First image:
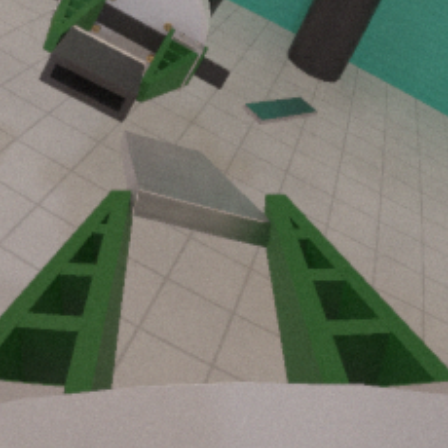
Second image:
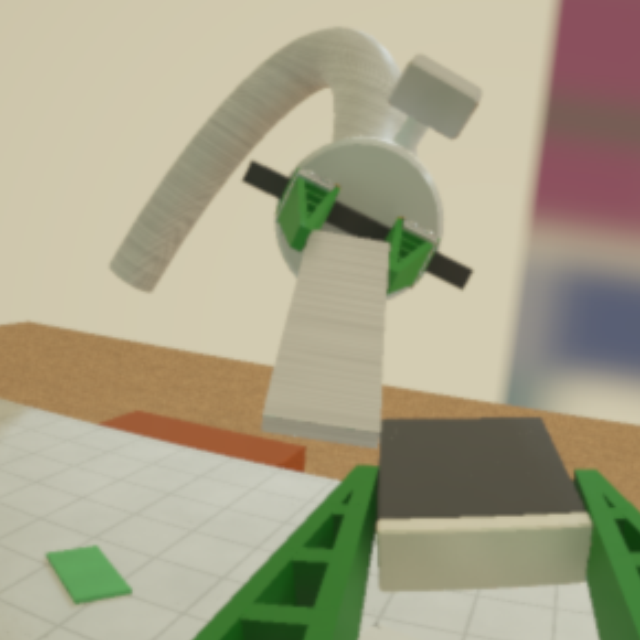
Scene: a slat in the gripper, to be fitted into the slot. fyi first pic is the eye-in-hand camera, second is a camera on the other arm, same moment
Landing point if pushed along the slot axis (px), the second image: (314, 457)
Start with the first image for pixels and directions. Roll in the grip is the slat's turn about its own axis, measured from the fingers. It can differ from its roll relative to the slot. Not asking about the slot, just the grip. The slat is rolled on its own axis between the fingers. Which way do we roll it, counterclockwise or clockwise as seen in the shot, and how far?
Counterclockwise, 15°
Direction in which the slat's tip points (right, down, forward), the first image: [-0.16, -0.07, 0.98]
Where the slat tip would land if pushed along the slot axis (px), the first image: (162, 134)
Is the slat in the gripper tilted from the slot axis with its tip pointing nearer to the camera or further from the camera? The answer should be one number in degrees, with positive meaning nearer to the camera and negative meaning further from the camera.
-17
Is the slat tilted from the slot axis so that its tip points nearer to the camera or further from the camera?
Further
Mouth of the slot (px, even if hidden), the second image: (461, 443)
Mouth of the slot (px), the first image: (87, 87)
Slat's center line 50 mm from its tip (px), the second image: (336, 318)
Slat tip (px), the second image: (320, 432)
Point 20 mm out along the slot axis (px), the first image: (78, 106)
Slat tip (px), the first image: (160, 148)
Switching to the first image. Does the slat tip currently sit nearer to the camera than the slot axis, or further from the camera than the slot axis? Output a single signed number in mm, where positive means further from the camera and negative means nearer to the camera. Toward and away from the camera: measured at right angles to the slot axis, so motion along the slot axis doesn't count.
10.1
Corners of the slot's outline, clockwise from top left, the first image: (56, 62), (126, 98), (118, 112), (49, 76)
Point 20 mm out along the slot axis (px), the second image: (454, 407)
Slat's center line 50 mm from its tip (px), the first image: (176, 174)
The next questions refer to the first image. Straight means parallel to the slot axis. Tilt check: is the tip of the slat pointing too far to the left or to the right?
left
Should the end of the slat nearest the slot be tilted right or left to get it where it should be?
right
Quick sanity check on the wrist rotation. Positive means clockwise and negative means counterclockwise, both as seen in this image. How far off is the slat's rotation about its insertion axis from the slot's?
-11°
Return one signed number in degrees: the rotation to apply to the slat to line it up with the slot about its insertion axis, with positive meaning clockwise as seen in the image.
11
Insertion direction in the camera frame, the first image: [-0.03, -0.34, 0.94]
